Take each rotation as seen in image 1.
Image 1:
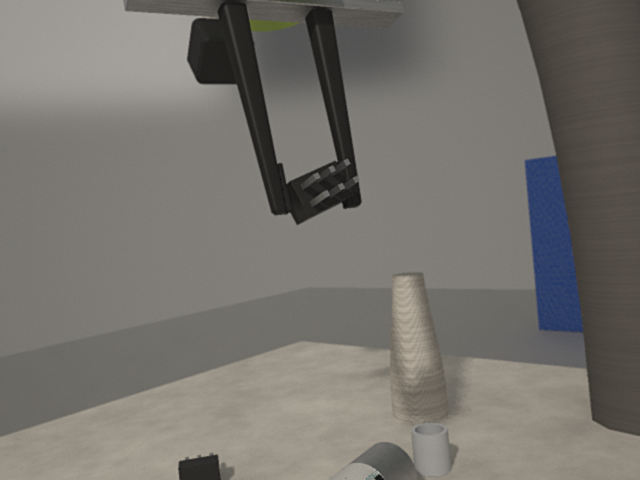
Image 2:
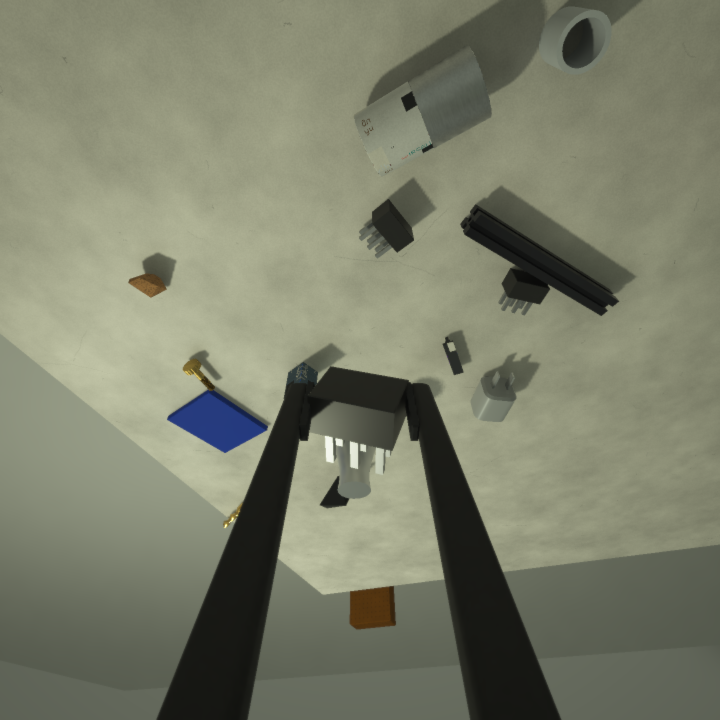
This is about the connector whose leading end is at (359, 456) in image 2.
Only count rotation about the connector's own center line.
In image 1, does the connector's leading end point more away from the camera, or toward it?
toward

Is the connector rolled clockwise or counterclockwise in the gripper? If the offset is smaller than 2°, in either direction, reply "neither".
counterclockwise

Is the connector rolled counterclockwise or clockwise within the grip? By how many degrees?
counterclockwise, 18.6°
